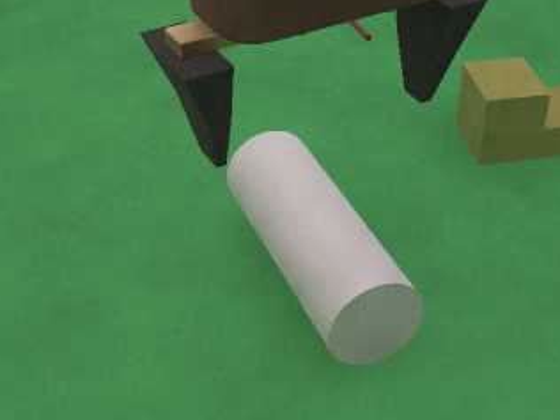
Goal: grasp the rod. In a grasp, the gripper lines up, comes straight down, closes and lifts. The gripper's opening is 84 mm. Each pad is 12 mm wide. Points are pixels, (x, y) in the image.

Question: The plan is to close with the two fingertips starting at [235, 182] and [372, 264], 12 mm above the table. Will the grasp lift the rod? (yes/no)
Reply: no
